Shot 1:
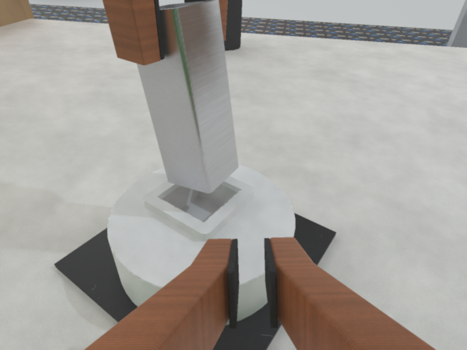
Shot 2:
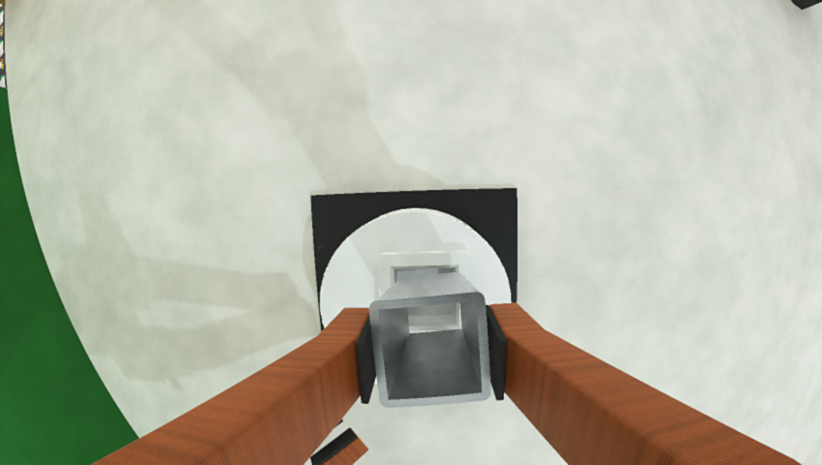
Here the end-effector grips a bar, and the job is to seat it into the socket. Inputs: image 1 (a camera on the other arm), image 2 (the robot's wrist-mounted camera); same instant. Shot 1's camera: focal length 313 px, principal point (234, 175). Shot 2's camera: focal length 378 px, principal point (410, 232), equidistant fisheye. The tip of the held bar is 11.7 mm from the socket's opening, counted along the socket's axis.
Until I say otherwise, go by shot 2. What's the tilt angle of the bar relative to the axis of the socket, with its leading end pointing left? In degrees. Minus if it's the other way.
-1

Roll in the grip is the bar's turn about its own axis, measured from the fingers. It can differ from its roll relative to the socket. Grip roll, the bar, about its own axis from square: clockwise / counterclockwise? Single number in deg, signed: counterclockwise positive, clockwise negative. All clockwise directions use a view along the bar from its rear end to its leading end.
4

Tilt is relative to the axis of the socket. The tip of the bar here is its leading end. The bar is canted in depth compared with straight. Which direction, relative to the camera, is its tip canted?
Away from the camera

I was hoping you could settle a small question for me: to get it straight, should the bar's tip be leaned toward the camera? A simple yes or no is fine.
Yes

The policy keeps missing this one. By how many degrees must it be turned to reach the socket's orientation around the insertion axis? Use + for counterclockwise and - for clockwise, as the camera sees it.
-4°

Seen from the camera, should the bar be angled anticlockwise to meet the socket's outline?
No

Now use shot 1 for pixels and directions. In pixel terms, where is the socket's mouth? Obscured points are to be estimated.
(200, 193)

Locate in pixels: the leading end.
(203, 173)

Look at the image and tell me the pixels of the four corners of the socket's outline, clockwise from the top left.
(161, 196), (197, 171), (237, 189), (203, 219)

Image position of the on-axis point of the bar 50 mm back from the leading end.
(186, 85)

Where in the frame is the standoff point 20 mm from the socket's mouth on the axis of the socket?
(198, 164)

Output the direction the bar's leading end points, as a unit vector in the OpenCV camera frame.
[0.11, 0.84, 0.53]

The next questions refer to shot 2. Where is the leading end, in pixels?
(433, 305)

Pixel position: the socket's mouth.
(425, 299)

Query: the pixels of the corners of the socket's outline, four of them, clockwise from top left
(393, 270), (455, 268), (456, 326), (396, 328)

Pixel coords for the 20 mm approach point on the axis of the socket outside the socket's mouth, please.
(425, 311)

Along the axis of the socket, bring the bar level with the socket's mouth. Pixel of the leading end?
(433, 298)

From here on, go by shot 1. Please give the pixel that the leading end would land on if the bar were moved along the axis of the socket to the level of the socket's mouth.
(204, 189)

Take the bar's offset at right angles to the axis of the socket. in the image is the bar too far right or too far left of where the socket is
too far right

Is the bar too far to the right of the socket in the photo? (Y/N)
Y
